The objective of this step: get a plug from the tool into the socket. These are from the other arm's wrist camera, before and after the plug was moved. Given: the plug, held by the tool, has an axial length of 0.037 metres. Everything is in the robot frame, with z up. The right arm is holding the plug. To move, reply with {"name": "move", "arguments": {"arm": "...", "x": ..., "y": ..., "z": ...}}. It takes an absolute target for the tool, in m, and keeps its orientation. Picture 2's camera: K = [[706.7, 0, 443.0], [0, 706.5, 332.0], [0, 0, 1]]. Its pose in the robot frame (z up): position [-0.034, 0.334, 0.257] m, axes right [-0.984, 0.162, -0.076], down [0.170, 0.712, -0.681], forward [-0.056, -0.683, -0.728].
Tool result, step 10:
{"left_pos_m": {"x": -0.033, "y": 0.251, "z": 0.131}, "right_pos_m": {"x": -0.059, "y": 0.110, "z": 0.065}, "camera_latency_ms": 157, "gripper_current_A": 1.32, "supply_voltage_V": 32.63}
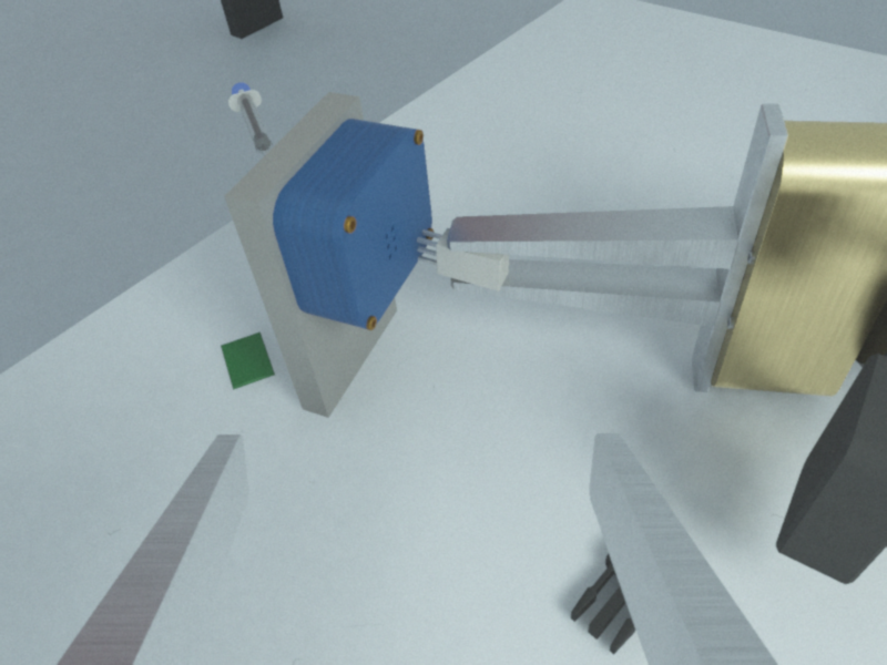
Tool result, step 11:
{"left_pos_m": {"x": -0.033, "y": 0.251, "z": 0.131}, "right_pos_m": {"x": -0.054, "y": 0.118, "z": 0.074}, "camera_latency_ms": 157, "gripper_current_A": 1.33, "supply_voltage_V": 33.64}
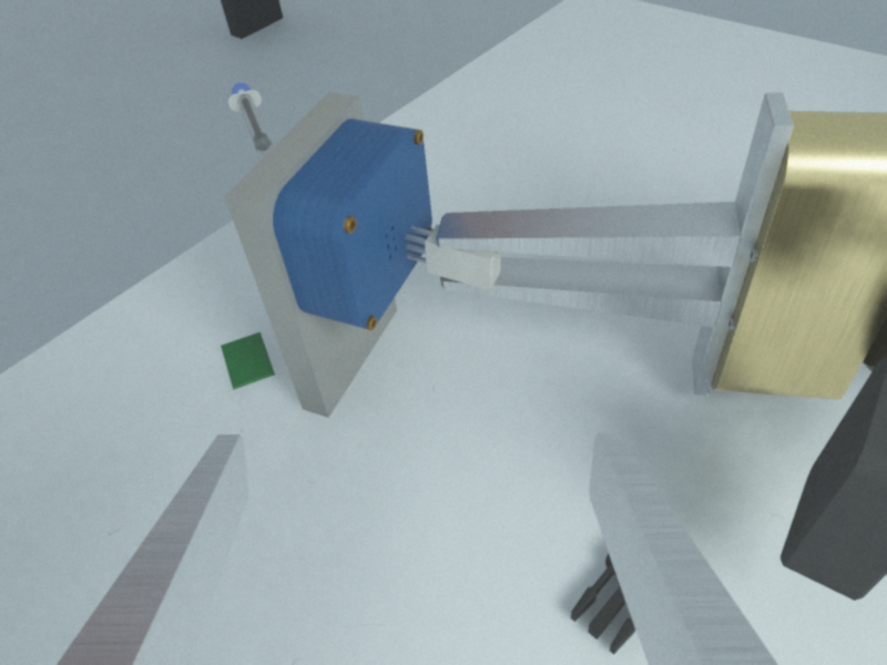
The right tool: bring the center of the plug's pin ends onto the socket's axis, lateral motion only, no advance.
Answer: {"name": "move", "arguments": {"arm": "right", "x": -0.048, "y": 0.127, "z": 0.082}}
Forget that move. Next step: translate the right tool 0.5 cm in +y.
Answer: {"name": "move", "arguments": {"arm": "right", "x": -0.054, "y": 0.123, "z": 0.074}}
